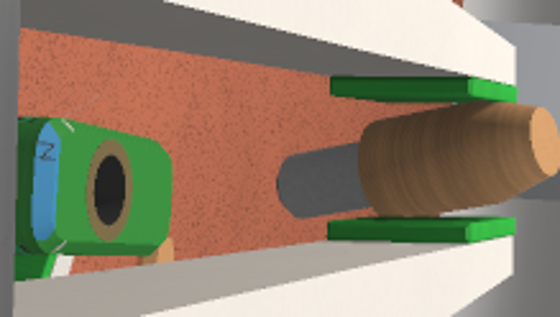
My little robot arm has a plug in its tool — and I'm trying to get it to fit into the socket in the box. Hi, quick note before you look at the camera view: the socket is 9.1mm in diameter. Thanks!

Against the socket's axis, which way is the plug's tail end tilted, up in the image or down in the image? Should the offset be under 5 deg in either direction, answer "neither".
Up
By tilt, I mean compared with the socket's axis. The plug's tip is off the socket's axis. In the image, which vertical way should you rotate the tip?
Up
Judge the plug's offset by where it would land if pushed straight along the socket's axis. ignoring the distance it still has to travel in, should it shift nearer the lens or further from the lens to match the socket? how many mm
further from the lens, 2.4 mm
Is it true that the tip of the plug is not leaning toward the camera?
Yes
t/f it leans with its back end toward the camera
true
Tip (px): (290, 188)
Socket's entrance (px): (109, 190)
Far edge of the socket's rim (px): (125, 190)
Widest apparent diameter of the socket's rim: 71 px
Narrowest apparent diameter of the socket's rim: 32 px
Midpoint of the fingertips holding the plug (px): (452, 159)
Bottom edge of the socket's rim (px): (108, 225)
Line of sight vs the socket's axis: 65.6 deg
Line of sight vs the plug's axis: 55.0 deg
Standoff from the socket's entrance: 24.0 mm
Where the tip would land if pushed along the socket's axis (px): (101, 185)
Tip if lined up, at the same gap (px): (296, 193)
